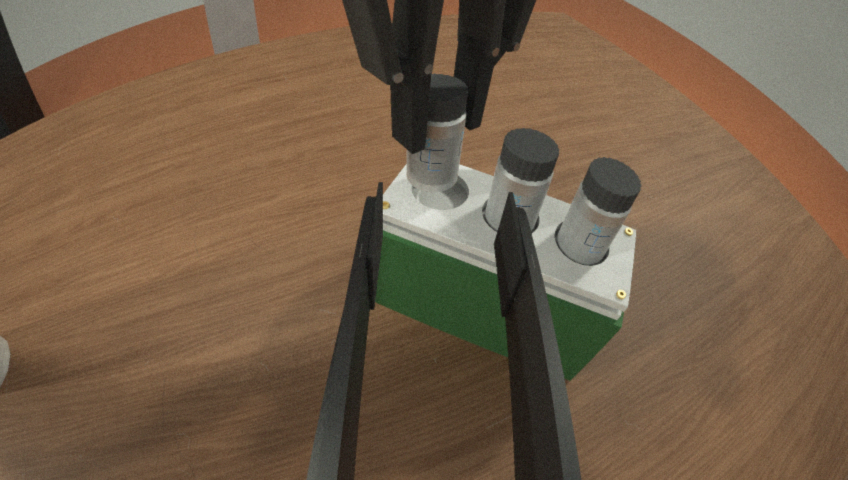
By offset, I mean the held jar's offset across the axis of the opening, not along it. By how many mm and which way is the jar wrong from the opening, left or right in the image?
5.8 mm left

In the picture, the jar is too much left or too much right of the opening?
Too much left
